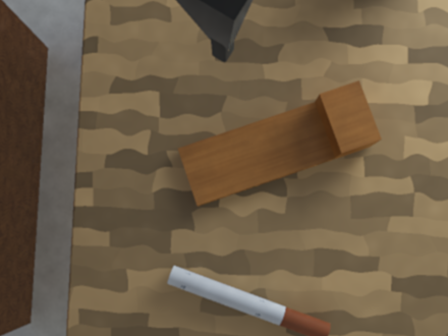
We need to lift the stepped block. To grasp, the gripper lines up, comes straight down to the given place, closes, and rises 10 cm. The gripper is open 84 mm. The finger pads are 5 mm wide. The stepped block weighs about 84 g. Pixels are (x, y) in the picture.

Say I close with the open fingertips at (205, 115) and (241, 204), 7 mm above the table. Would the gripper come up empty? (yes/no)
no
